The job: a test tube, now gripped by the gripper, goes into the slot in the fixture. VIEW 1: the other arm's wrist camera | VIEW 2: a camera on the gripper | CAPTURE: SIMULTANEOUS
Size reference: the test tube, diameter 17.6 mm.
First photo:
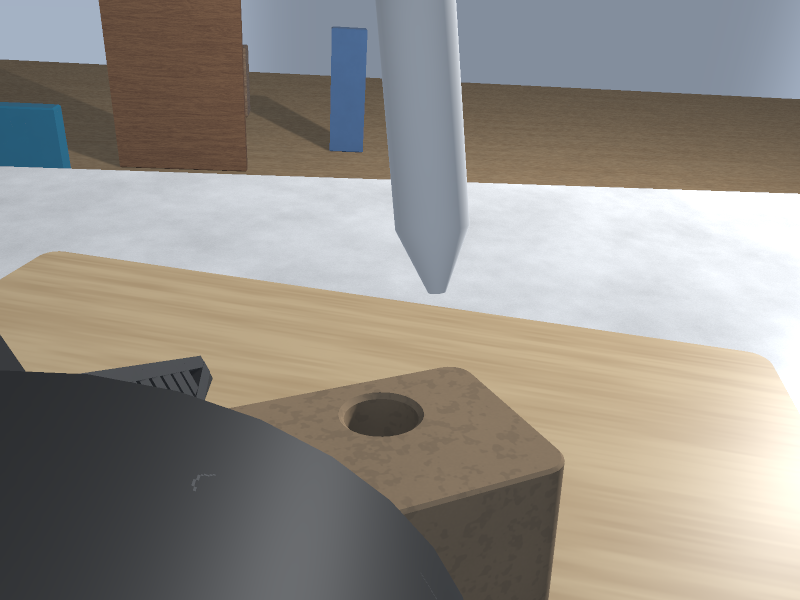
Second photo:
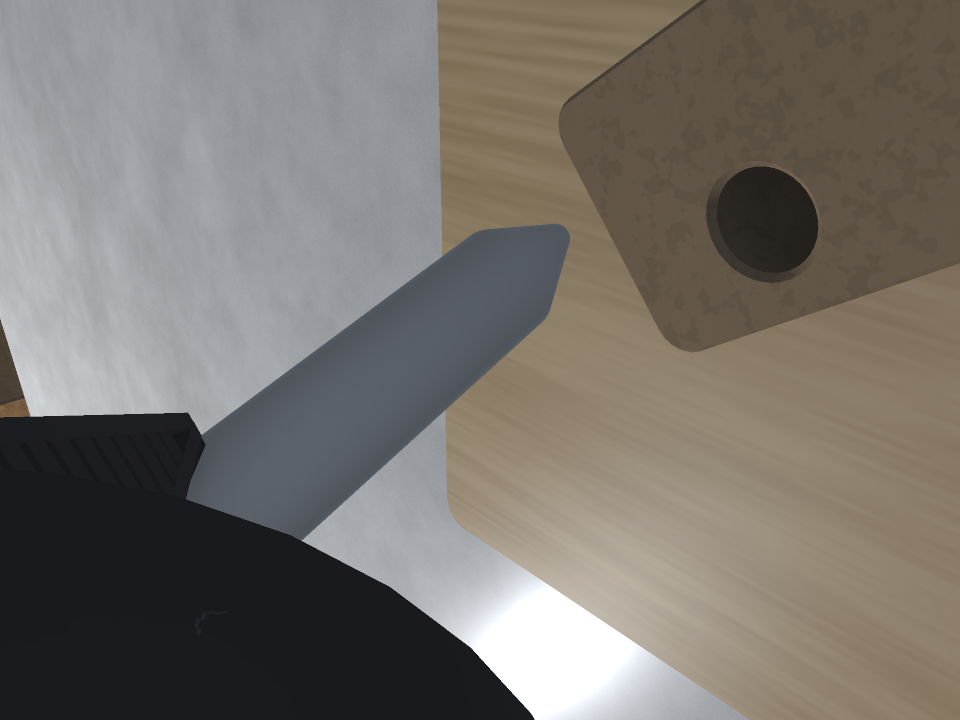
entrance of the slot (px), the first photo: (381,413)
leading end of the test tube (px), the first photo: (436,291)
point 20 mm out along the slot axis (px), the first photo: (381,347)
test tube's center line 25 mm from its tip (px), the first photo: (429,188)
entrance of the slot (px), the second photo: (761,223)
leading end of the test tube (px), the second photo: (559,235)
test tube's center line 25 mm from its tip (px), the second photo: (469,308)
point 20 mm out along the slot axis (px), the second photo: (702,259)
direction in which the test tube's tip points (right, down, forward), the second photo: [0.59, -0.52, 0.62]
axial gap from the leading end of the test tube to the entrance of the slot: 40.1 mm
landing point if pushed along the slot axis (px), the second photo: (692,167)
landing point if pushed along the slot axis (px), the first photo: (431,434)

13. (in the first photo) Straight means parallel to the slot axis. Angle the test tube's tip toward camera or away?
away

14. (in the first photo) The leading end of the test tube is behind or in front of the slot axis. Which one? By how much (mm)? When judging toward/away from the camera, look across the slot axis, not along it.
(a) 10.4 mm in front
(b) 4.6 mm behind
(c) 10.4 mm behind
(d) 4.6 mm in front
a

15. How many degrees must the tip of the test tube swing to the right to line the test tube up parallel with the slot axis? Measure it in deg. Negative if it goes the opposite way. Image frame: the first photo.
-6

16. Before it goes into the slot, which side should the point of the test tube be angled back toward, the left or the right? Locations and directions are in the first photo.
It should be angled back toward the left.

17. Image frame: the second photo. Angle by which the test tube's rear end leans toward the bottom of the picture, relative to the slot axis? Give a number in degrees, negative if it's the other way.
+9

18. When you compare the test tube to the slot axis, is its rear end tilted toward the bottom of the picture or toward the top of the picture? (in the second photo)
down
